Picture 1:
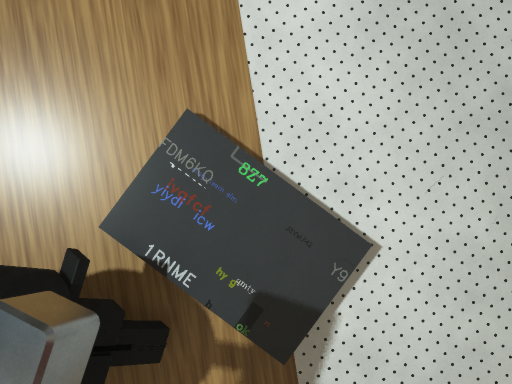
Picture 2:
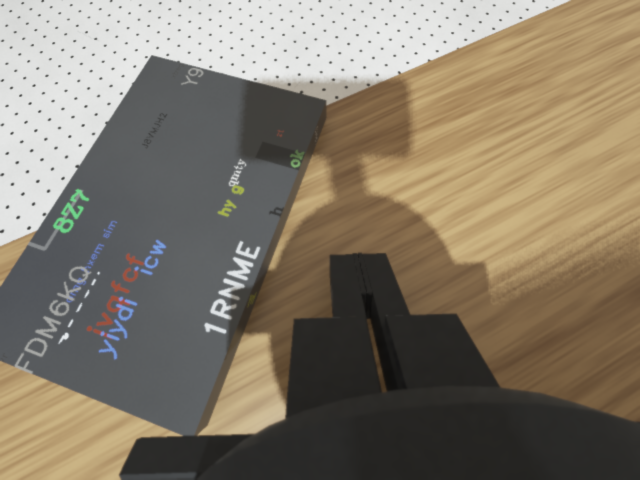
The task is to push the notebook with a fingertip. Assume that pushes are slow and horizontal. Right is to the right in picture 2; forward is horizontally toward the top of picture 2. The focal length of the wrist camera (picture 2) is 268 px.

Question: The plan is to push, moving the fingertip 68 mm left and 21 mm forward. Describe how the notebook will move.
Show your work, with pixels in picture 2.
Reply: The push goes from (356, 264) to (192, 214).
In picture 2, it goes mostly left.
The center of mass is at (175, 212).
The push's line passes through the center of mass.
Pushing left, through the center of mass, slides it with almost no turn.
Answer: It slides along with almost no turn.
